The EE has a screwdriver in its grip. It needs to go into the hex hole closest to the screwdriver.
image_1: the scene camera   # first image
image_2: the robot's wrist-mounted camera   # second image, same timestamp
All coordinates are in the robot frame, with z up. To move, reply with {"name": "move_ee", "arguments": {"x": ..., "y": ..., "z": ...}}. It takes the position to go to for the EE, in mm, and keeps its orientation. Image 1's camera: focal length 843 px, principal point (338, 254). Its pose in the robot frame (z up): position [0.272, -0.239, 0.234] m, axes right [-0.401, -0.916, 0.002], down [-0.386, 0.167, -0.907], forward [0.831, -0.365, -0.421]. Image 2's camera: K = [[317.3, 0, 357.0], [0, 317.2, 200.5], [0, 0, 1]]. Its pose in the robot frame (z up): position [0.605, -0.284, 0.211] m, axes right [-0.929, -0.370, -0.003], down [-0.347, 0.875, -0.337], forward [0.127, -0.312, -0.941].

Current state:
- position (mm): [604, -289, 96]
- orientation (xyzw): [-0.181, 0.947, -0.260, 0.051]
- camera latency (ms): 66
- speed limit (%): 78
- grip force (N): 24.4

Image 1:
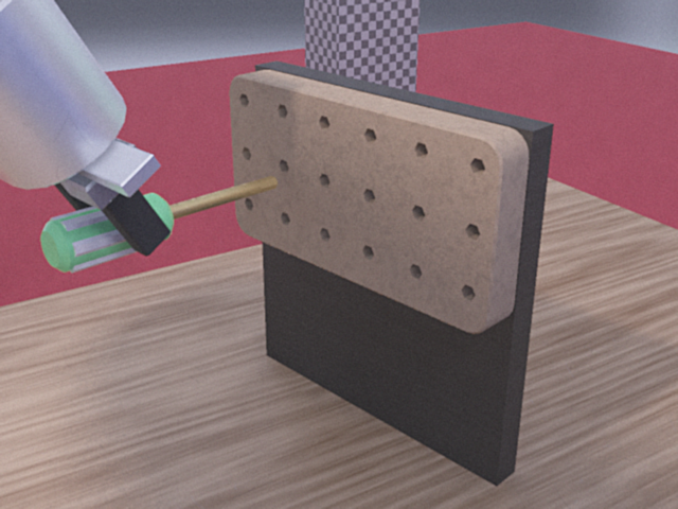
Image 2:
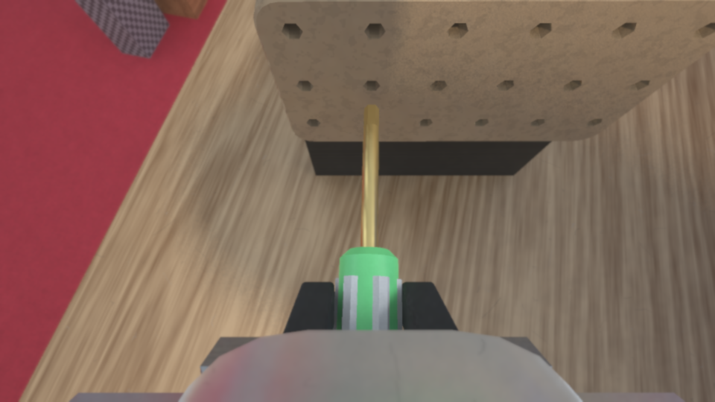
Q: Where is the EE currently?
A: [604, -289, 96]
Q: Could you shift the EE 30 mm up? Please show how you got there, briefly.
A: Now at [604, -289, 96]
Move by [0, 0, 30]
x: 604 + 0 = 604
y: -289 + 0 = -289
z: 96 + 30 = 126
So: {"name": "move_ee", "arguments": {"x": 604, "y": -289, "z": 126}}
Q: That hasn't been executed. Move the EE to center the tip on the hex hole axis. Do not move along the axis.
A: {"name": "move_ee", "arguments": {"x": 604, "y": -289, "z": 102}}
